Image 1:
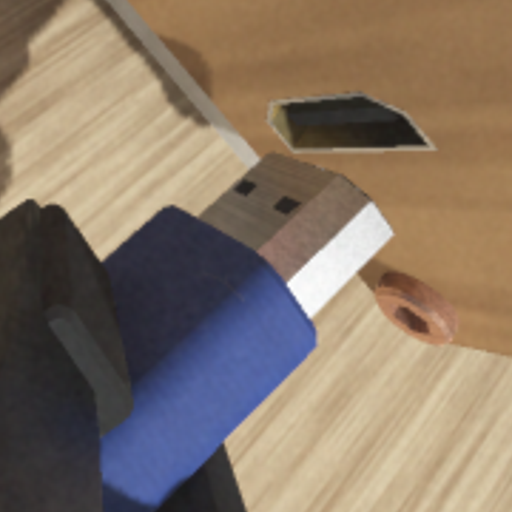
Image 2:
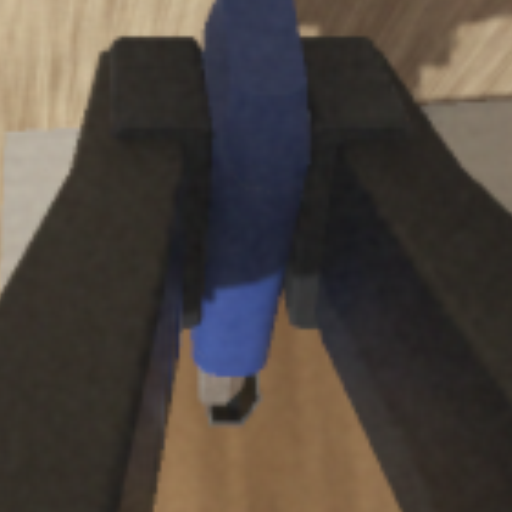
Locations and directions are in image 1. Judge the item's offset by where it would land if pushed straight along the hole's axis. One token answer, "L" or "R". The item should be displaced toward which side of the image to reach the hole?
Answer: L
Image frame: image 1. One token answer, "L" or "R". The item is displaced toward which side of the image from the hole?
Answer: R
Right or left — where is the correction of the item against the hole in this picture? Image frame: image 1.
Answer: Left
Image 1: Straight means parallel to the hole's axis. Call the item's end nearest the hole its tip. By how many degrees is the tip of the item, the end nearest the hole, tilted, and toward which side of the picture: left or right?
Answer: 13° to the right
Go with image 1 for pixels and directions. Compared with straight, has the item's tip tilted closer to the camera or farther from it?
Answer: Closer to the camera.
